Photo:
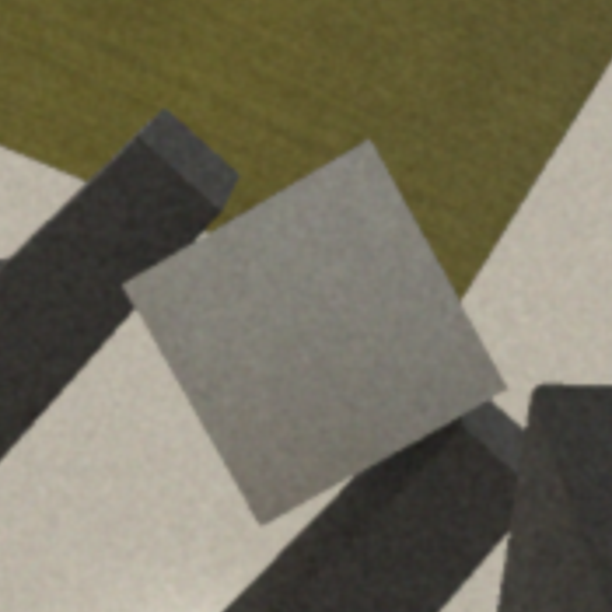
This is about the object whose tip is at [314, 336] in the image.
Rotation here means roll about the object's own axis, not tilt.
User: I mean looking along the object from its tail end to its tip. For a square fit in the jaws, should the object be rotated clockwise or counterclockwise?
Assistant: Clockwise
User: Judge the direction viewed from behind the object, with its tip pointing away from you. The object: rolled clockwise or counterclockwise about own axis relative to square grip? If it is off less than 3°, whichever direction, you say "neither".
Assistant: Counterclockwise
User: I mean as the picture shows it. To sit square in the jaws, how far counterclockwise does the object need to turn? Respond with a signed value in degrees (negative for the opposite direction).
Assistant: 19
